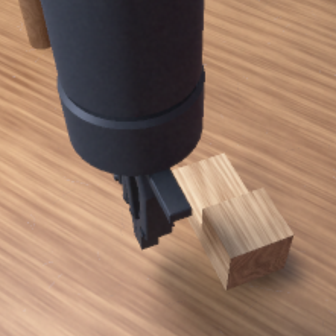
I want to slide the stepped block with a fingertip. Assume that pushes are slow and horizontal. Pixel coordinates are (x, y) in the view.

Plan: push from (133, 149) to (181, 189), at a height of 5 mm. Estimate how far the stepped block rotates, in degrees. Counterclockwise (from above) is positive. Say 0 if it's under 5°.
0
